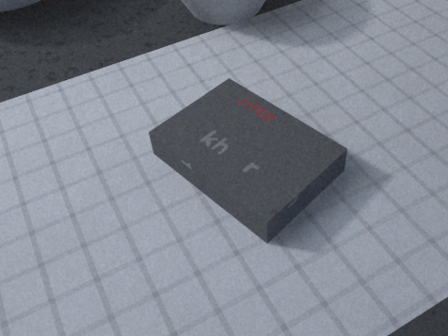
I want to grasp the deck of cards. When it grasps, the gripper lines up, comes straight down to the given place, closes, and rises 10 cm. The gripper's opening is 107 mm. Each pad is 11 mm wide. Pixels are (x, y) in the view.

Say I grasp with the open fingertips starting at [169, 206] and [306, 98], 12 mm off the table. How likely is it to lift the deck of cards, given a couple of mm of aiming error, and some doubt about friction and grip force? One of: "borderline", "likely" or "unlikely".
likely
